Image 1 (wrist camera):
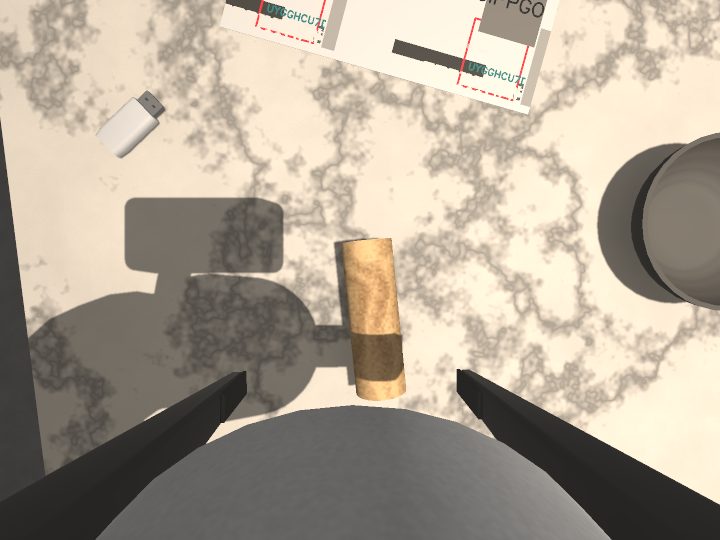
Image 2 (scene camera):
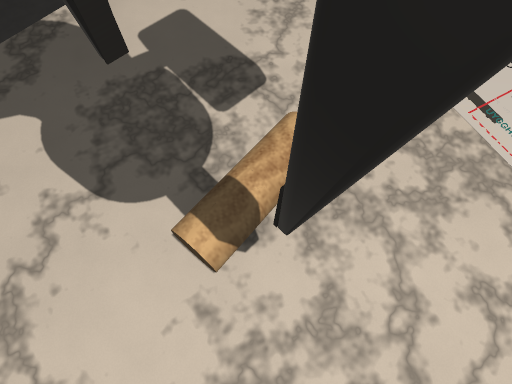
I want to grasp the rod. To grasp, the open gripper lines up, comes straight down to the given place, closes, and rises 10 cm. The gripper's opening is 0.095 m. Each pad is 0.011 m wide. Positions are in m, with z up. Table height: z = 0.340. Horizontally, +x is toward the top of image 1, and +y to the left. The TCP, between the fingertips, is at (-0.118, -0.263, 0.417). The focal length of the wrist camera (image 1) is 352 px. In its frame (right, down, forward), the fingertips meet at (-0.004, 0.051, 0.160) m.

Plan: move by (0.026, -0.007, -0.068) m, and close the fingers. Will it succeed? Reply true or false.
true

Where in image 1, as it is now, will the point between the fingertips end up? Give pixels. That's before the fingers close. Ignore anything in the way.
(362, 305)

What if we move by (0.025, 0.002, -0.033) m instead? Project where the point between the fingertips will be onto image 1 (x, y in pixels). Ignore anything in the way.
(348, 315)

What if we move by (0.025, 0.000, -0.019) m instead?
(352, 319)

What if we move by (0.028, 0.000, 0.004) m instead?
(352, 321)
